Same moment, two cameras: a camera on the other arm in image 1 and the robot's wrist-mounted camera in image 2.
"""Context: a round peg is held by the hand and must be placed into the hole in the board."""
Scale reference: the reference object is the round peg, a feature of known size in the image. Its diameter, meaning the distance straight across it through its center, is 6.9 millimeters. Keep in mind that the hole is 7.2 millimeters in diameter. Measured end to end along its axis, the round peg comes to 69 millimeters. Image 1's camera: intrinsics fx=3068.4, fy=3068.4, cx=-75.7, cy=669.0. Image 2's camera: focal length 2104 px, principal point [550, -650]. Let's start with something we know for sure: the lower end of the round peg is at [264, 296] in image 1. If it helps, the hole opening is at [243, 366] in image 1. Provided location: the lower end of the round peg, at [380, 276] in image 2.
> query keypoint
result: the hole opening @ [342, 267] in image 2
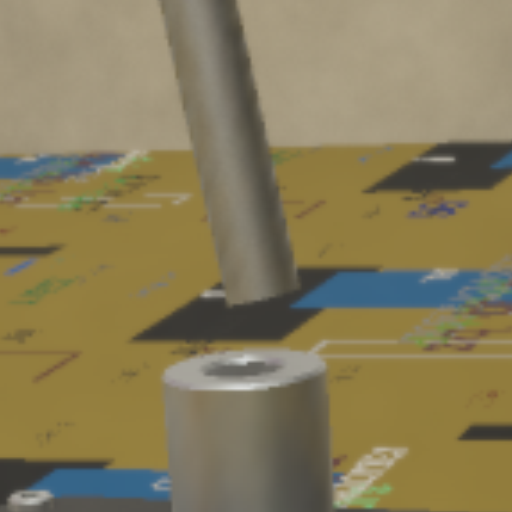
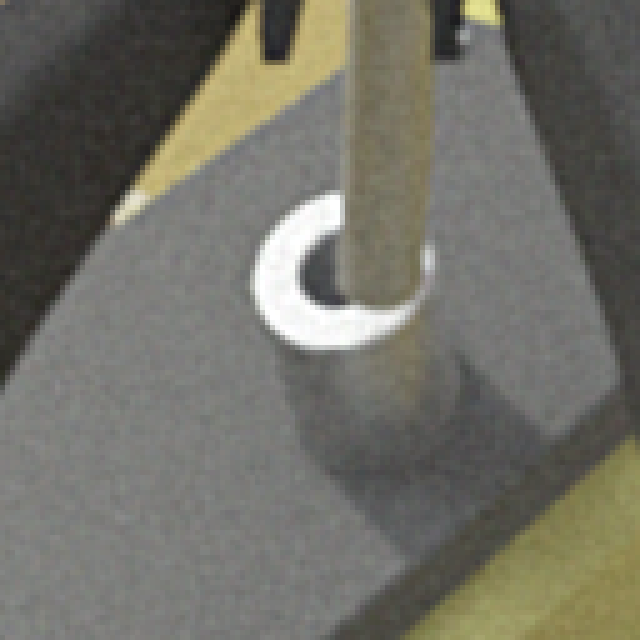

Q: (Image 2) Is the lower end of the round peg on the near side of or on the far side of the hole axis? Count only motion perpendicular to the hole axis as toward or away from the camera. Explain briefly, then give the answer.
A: Image 2: bottom at [380, 276], hole at [342, 267]
Image 1: bottom at [264, 296], hole at [243, 366]
Let g be the gap along the axis, d the offset away from image 2's camera, and s the offset to the right in image 2
s ≈ 2.8 mm
In image 2 it looks -1.5 mm out along the axis: 0.61 g + 0.8 d - 0.01 s = -1.5
In image 1 it looks 6.3 mm out along the axis: 0.98 g - 0.15 d + 0.16 s = 6.3
Solving: g = 5.1 mm, d = -5.7 mm
So: Near side

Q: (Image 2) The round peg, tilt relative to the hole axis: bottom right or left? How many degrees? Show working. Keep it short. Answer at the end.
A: Bottom at [380, 276]
20 mm back along its center line: [390, 88]
If it were straight, that would be at [339, 106]
The difference has a component of 54.1 px right
At about 13.66 px/mm, that's 54.1 / 13.66 = 4.0 mm
Its top leans asin(4.0 / 20) = 12° that way, so its bottom points left
So: Left, 12°

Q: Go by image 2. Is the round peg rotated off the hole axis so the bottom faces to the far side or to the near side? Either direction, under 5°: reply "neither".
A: neither

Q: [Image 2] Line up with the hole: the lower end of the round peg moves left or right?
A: Left

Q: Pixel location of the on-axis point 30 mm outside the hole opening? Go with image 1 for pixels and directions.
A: [221, 31]

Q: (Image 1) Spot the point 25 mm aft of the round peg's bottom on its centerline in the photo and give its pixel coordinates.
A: [203, 25]

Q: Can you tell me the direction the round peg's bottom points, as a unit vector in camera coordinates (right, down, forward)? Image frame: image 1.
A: [0.24, 0.96, 0.16]

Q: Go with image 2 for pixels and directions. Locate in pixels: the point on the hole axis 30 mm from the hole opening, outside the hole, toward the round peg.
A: [277, 14]

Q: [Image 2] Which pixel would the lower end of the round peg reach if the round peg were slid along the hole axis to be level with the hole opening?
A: [390, 315]

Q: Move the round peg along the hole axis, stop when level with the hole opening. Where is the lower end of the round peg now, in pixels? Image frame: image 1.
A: [267, 350]
